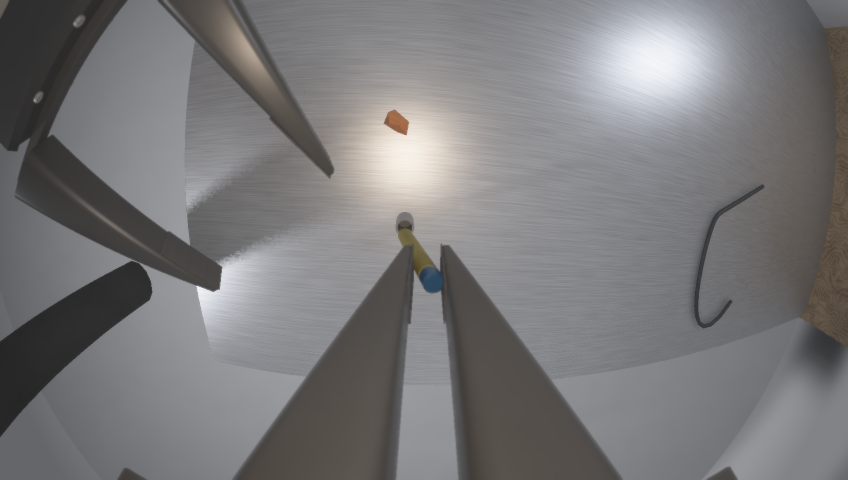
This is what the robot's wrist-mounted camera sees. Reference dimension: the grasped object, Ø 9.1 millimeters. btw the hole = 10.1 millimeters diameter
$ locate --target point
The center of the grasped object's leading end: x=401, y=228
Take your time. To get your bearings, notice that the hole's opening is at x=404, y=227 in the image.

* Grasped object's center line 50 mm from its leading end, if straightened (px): x=399, y=250
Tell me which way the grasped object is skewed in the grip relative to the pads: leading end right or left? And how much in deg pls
Left, 12 degrees
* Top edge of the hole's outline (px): x=404, y=220
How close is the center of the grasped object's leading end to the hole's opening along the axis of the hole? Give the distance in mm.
Can't tell exactly from nearly end-on: probably 0 to 16 mm. A look from the side would settle it.
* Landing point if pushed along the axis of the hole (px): x=401, y=228
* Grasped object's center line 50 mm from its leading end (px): x=413, y=250
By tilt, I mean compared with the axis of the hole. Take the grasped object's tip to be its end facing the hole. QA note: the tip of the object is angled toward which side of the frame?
Left
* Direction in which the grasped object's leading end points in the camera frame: [-0.20, -0.26, 0.94]
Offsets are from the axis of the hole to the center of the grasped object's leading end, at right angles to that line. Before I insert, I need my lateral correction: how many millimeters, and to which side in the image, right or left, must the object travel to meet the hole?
2.5 mm, right
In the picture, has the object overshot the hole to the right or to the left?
It has overshot to the left.
